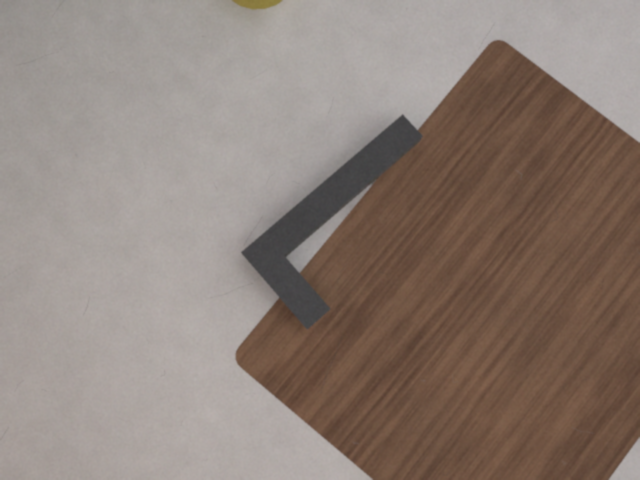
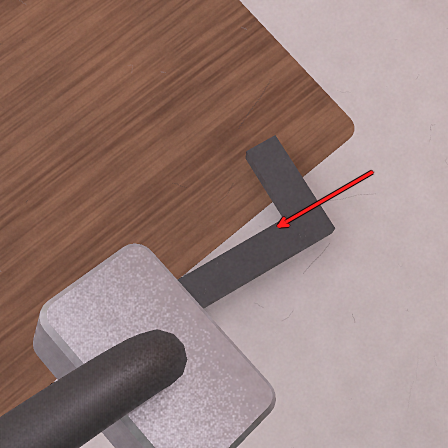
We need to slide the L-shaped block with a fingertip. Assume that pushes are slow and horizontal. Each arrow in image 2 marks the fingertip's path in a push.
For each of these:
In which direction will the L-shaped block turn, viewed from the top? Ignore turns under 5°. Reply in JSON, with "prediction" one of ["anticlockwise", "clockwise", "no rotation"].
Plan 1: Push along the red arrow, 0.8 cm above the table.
{"prediction": "no rotation"}
